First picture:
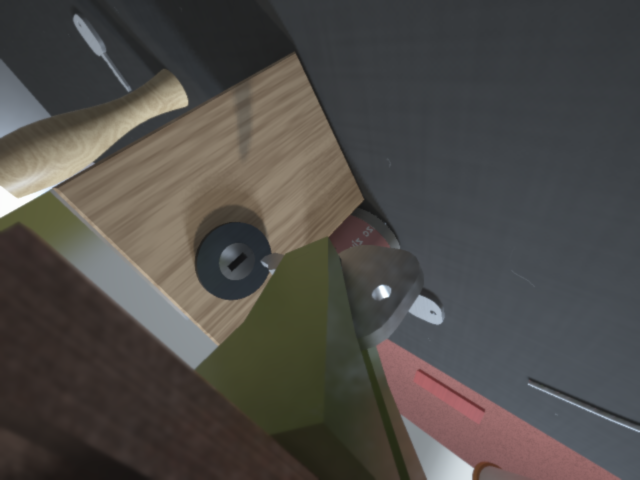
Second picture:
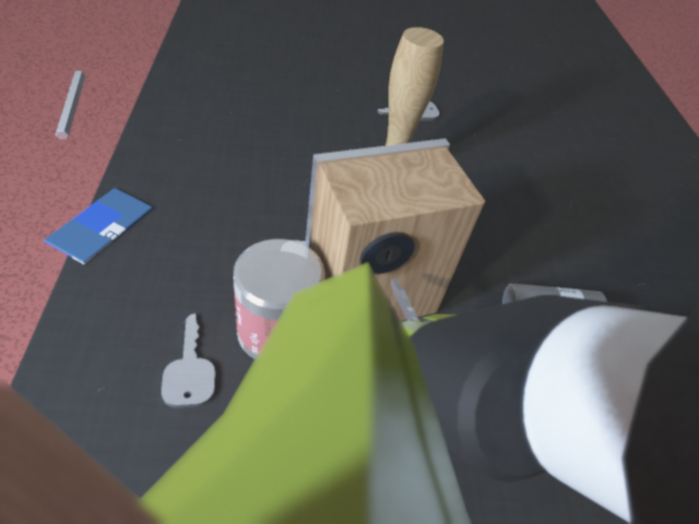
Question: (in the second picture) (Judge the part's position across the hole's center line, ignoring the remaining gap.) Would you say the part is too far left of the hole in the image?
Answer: Yes

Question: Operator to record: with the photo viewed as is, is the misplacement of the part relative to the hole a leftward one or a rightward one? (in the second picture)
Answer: Leftward

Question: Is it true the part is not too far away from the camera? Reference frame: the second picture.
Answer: No

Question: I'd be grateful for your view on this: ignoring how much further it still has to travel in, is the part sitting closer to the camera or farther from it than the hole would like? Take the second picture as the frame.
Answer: farther
